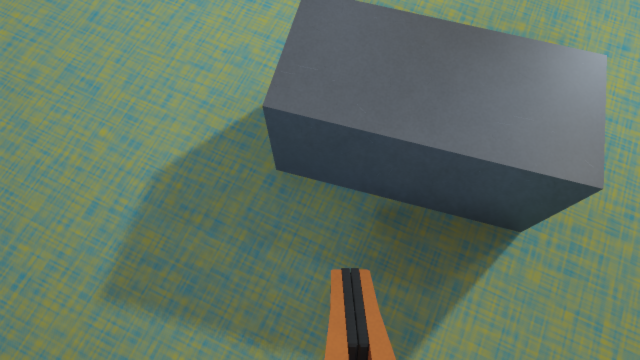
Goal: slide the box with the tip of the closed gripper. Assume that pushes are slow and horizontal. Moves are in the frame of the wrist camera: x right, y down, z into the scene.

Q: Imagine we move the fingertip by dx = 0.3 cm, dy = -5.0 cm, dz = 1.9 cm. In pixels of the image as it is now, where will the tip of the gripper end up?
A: (355, 112)

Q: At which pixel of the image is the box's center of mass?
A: (420, 119)

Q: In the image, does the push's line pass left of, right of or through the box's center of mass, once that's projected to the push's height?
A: Left of it

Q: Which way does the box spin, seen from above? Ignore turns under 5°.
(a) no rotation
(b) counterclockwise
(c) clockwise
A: c

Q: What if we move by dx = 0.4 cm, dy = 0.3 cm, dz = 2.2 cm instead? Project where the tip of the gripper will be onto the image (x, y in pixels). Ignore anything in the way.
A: (357, 273)
